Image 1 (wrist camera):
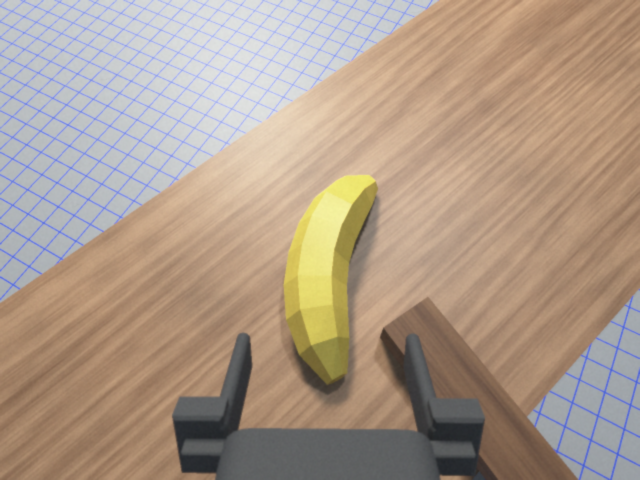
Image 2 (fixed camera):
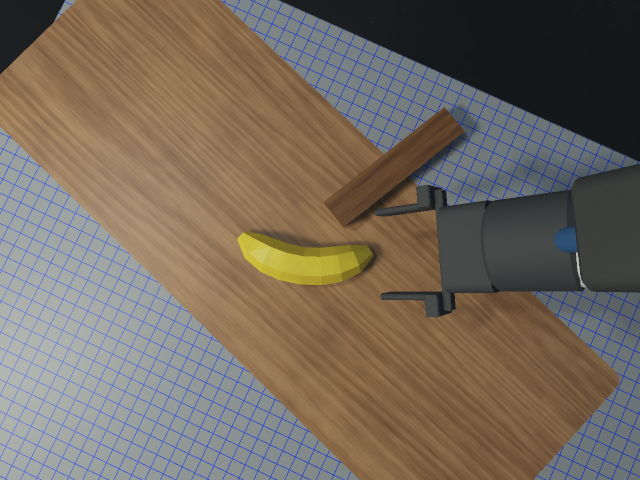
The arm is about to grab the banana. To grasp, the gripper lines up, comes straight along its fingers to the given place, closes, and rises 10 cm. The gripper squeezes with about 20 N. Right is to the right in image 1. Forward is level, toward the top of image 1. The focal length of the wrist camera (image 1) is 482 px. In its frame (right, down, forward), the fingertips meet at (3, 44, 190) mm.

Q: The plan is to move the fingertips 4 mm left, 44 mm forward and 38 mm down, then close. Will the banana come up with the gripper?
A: No.

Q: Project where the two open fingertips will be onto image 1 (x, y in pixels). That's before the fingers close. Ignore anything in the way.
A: (260, 281) and (379, 281)
